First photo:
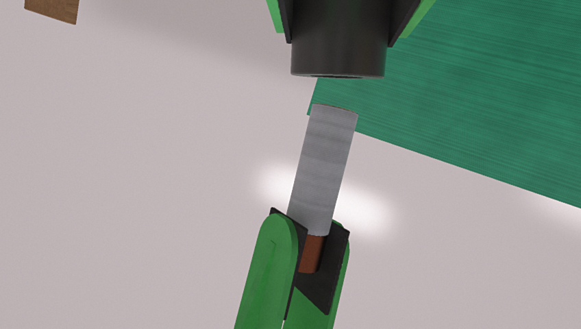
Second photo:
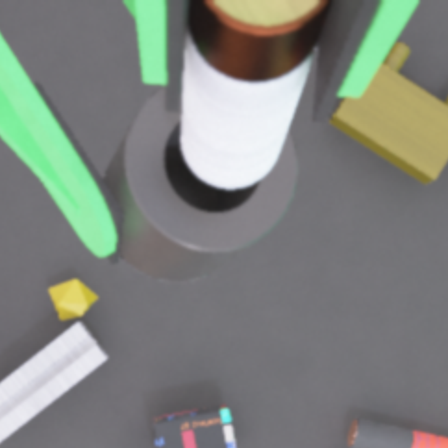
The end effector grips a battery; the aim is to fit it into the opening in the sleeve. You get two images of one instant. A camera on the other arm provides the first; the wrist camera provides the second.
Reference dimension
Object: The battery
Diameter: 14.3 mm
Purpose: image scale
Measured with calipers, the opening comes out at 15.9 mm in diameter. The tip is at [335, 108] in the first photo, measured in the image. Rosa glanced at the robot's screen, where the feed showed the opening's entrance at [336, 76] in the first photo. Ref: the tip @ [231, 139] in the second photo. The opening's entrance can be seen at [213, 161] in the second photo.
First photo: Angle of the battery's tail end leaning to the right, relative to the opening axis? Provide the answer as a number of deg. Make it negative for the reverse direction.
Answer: -10
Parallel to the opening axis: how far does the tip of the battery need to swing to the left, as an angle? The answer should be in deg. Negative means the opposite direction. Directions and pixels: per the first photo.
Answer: 10
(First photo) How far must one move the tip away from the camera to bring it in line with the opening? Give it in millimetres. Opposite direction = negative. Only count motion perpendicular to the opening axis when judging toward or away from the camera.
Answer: 0
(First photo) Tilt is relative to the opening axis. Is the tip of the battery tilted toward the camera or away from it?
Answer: away
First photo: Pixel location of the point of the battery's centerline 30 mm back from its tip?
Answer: [312, 203]
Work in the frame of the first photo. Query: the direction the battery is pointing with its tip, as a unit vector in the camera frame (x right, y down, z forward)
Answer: [0.23, -0.97, -0.09]
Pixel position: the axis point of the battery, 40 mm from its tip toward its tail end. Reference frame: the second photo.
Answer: [256, 7]
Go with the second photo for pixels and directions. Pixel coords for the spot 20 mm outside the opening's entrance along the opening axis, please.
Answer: [253, 117]
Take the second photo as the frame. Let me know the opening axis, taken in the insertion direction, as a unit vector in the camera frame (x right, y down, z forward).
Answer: [-0.19, 0.00, 0.98]
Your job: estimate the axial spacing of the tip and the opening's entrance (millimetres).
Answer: 9 mm
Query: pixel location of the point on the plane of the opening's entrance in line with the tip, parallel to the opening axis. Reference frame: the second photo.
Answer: [214, 158]
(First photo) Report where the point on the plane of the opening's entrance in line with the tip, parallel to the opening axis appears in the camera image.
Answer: [337, 76]
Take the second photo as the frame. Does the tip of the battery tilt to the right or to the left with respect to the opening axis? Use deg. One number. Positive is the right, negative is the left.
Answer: 13
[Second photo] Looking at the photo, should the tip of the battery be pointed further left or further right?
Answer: It should be pointed further left.
